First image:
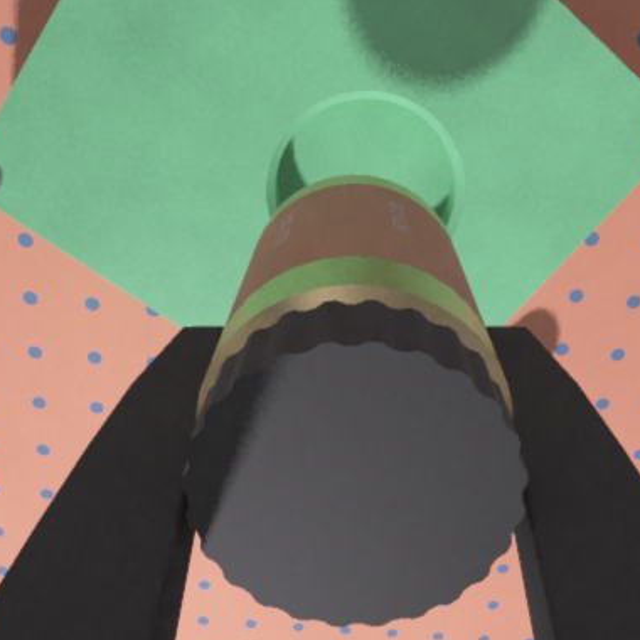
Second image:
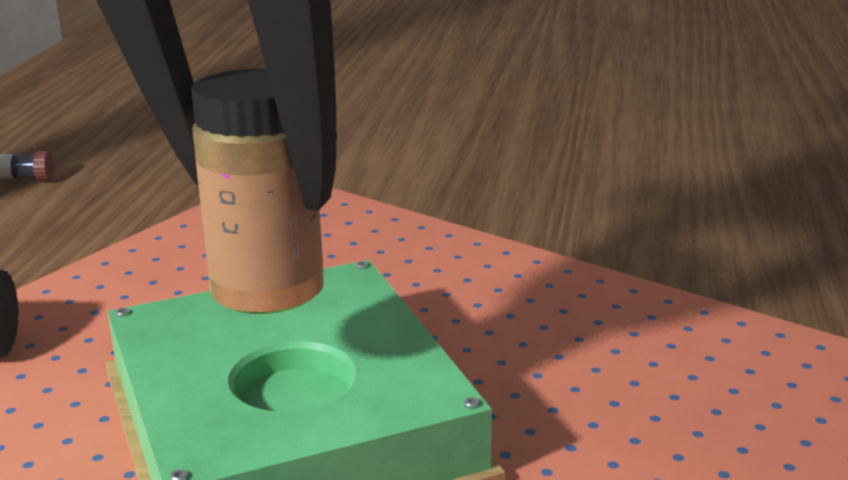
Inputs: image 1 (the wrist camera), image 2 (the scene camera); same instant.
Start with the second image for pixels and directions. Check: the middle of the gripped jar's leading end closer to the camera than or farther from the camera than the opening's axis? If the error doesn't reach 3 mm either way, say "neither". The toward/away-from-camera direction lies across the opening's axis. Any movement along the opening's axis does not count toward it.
neither
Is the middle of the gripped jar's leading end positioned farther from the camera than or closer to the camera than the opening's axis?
closer
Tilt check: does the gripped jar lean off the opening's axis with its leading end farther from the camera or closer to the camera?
closer
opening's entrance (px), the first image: [365, 195]
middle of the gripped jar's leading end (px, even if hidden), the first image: [354, 274]
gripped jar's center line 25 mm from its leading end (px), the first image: [354, 321]
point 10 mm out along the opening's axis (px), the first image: [367, 206]
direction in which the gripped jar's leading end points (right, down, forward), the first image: [0.00, -0.44, 0.90]
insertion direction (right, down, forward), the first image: [-0.02, -0.47, 0.88]
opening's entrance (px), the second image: [292, 374]
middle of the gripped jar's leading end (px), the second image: [267, 290]
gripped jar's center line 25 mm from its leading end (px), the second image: [262, 227]
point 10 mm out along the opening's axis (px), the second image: [290, 352]
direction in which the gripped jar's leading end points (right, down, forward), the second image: [0.02, 0.91, 0.41]
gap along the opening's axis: 3.85 cm
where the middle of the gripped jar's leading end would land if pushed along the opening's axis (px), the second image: [275, 379]
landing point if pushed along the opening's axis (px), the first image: [351, 218]
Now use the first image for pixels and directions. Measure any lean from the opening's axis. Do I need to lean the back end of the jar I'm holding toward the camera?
No.
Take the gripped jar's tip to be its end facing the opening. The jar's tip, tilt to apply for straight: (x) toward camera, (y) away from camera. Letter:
x
